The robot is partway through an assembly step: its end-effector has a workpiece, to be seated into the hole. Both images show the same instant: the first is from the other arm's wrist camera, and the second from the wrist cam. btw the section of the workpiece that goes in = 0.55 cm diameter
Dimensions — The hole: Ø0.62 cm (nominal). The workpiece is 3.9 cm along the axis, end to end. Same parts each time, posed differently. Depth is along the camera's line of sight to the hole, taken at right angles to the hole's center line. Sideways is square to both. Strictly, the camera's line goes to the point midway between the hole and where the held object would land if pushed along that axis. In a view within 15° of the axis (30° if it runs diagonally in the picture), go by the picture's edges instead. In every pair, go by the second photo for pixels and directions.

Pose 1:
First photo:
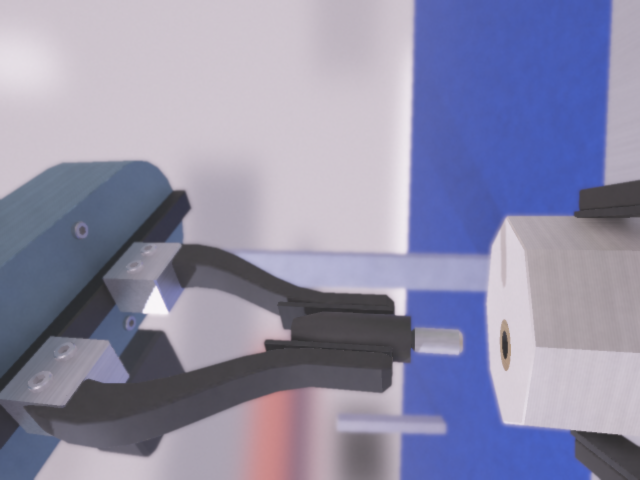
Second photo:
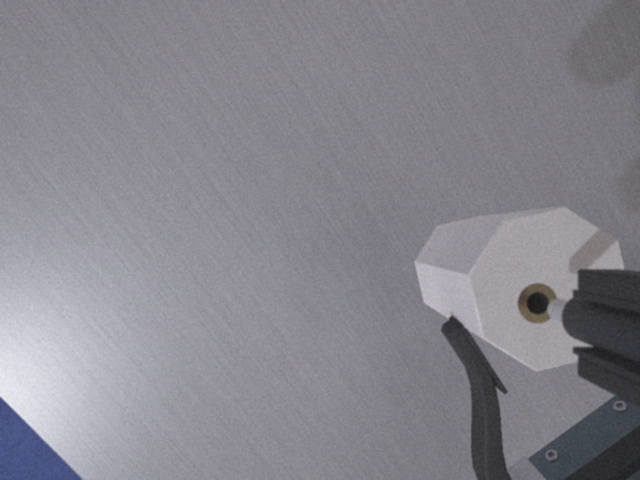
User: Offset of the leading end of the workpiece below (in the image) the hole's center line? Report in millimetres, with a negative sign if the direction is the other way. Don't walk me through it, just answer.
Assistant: 0
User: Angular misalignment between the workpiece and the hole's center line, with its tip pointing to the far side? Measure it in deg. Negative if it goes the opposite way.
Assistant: 0.0
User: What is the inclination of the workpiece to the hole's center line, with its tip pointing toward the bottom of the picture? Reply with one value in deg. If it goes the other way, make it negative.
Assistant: 0.0
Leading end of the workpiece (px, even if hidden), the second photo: (556, 309)
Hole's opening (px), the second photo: (537, 303)

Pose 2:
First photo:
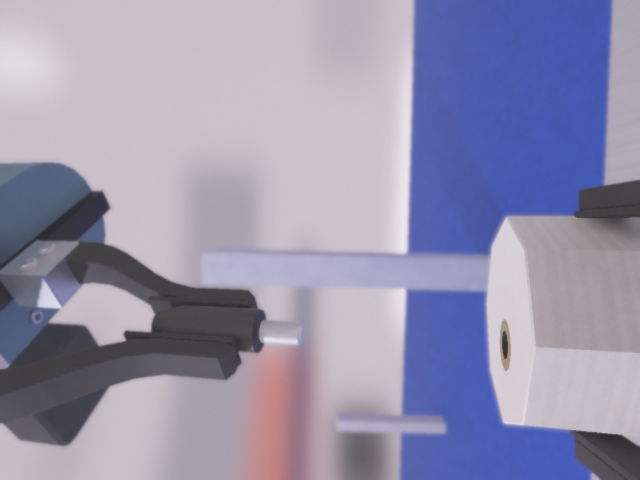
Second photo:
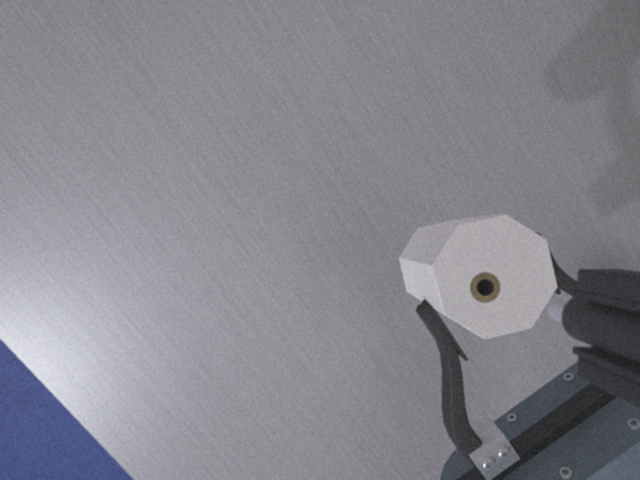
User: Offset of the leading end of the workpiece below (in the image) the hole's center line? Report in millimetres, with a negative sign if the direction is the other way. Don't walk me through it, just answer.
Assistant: 0
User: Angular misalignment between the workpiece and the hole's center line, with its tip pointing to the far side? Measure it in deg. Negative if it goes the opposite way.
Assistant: -0.4
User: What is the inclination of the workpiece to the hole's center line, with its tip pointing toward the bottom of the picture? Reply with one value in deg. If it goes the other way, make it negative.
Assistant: 0.0
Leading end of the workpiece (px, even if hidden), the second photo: (556, 309)
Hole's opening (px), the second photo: (485, 287)

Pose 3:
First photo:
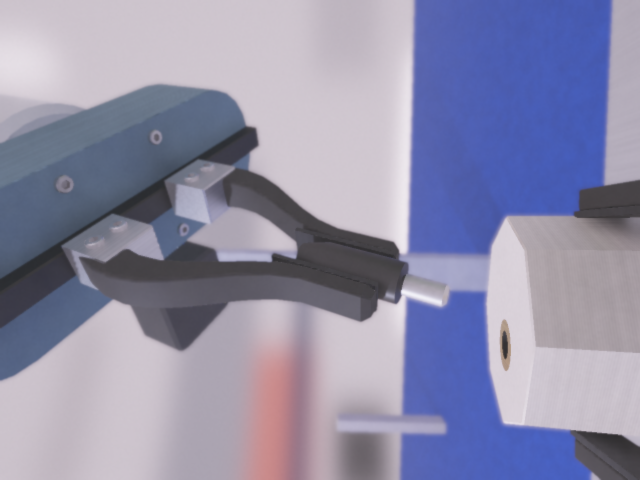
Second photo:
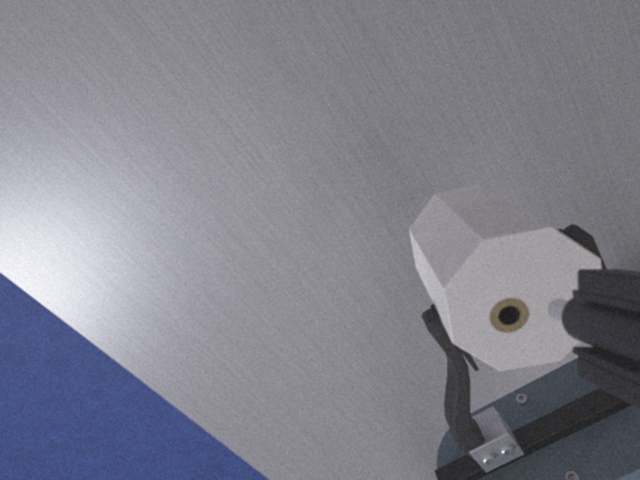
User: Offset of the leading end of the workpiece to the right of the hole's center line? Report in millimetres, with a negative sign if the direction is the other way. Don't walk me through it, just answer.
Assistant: 10
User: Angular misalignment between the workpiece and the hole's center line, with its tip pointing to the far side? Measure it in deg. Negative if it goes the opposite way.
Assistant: 10.1
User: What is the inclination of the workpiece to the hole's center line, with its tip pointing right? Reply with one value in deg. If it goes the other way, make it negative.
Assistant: -14.2
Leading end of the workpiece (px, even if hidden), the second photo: (556, 309)
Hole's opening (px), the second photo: (509, 315)

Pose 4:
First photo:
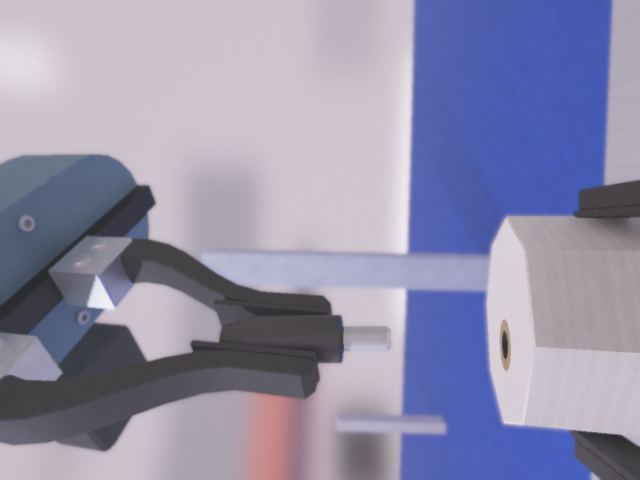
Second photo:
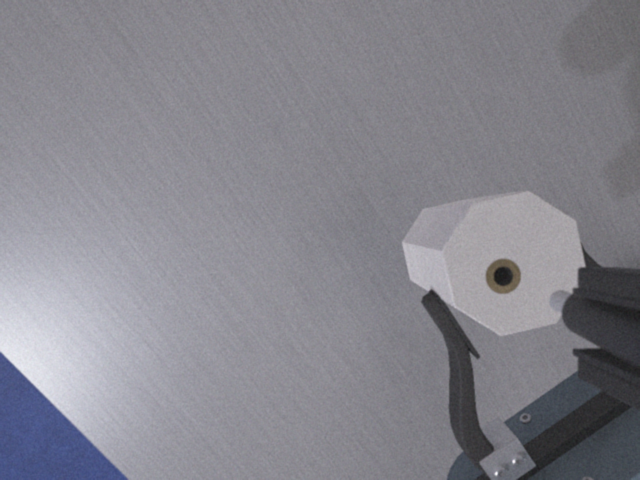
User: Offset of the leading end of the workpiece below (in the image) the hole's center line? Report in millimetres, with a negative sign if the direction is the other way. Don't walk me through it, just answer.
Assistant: 2
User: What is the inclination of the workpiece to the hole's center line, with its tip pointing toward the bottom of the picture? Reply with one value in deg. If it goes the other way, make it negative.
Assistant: -4.0
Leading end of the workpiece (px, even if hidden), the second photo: (558, 299)
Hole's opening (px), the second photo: (503, 276)

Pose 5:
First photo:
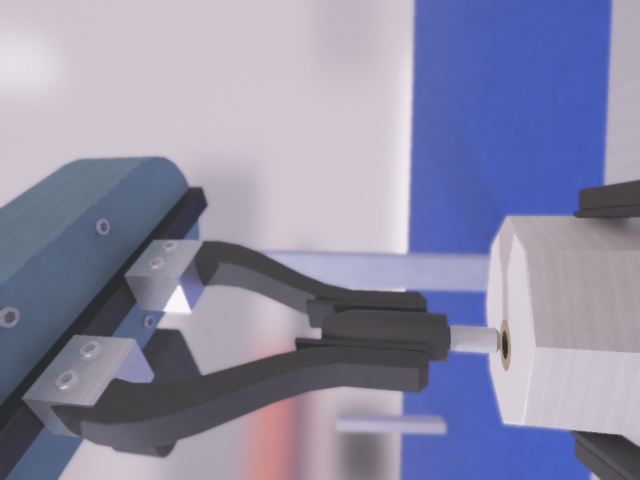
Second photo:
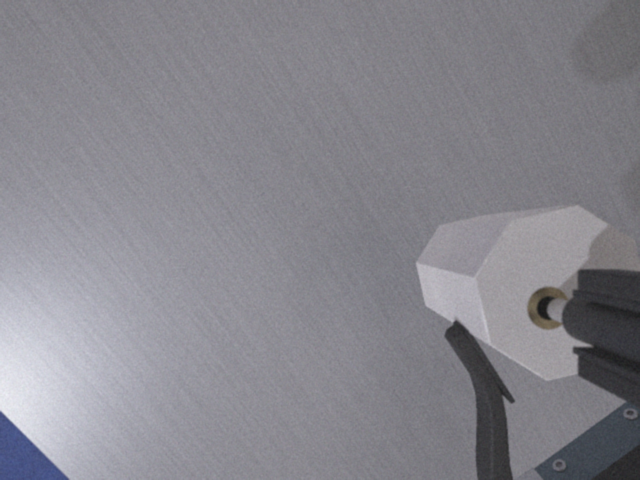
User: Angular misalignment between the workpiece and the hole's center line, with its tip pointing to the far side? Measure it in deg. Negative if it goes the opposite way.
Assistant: 0.0
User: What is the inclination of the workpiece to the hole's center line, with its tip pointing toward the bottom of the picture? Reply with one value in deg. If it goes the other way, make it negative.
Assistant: 0.0
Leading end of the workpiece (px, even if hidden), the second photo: (556, 309)
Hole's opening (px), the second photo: (548, 308)

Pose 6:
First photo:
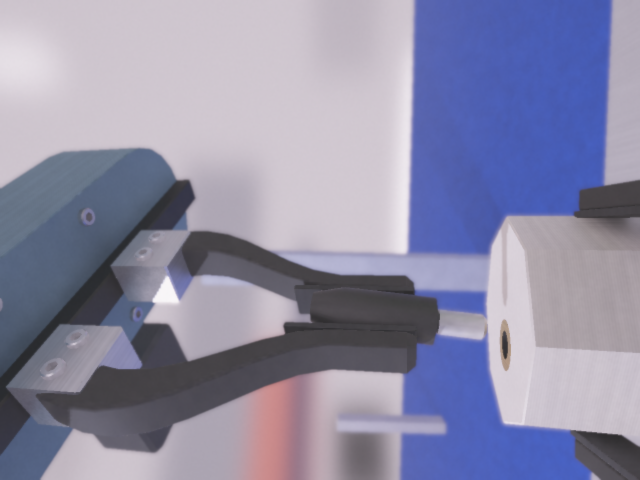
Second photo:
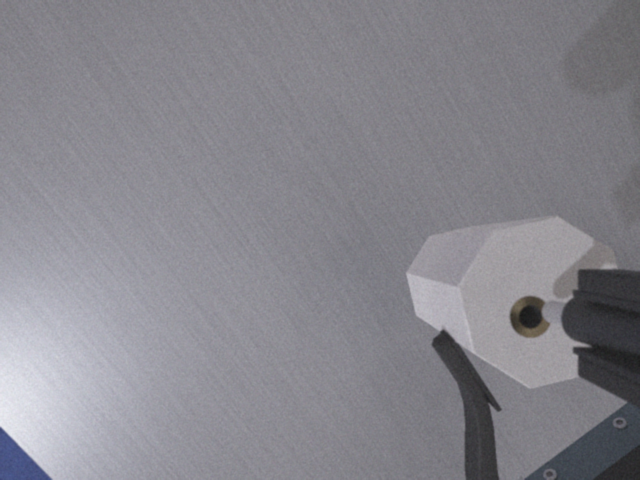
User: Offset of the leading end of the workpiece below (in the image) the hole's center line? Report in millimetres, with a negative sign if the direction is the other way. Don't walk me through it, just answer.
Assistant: -3
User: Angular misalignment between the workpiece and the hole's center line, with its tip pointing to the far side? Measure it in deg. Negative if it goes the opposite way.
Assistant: -5.9
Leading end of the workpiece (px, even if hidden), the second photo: (550, 311)
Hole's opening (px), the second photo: (530, 316)
